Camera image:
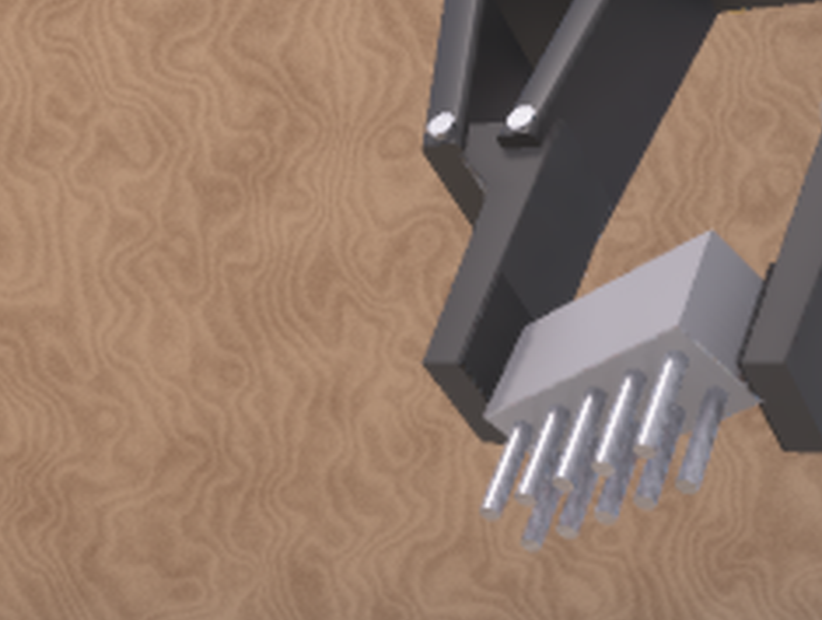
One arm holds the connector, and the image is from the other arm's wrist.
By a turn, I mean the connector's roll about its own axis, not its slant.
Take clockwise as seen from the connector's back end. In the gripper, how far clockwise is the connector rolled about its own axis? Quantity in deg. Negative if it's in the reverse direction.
24
